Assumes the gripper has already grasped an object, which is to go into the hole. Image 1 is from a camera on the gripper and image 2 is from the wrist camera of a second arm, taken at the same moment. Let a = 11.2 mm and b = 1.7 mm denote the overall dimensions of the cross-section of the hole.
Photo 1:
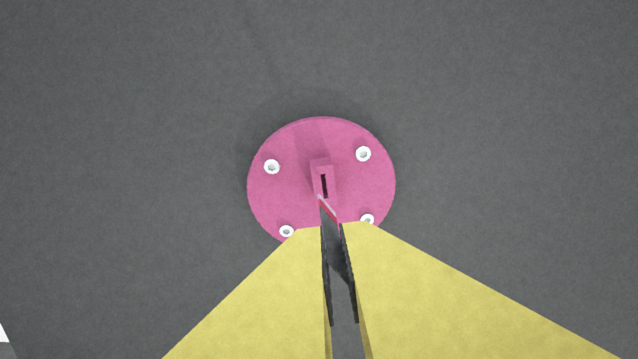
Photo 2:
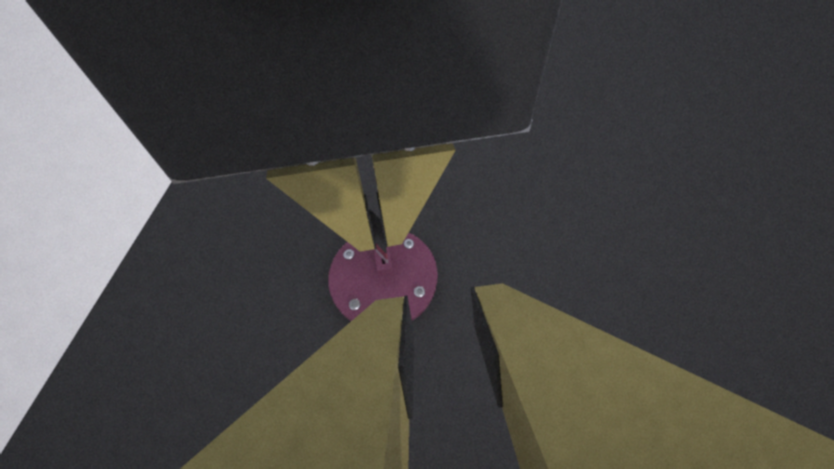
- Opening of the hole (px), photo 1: (324, 187)
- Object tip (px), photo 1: (326, 203)
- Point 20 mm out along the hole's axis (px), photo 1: (328, 215)
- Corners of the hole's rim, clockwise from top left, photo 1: (320, 174), (324, 174), (328, 198), (324, 199)
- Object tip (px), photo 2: (382, 257)
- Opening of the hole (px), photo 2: (382, 255)
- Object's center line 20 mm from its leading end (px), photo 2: (379, 237)
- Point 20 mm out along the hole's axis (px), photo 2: (379, 238)
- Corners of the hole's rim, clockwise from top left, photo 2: (379, 247), (382, 247), (385, 263), (382, 264)
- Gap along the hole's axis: 6.1 mm
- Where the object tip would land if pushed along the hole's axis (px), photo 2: (383, 261)
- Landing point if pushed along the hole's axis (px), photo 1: (325, 195)
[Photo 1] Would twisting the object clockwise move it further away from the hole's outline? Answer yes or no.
No
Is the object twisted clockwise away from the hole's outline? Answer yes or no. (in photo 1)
No
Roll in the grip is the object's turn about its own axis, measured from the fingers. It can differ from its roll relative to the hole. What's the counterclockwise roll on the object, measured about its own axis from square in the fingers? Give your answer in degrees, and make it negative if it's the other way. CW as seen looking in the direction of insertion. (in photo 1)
29
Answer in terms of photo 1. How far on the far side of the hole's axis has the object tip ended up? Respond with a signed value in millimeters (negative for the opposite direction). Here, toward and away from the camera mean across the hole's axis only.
4.0
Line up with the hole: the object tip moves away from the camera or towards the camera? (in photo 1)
Towards
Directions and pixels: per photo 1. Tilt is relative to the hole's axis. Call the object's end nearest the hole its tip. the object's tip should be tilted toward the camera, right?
yes
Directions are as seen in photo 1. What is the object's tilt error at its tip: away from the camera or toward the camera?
The tip is off by 4° away from the camera.
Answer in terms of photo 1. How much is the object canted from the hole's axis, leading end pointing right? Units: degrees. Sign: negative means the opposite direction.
-1
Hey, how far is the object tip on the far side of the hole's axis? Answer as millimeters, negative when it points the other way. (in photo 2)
-4.0
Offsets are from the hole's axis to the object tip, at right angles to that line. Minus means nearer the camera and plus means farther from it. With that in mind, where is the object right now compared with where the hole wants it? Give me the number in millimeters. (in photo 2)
-4.0 mm
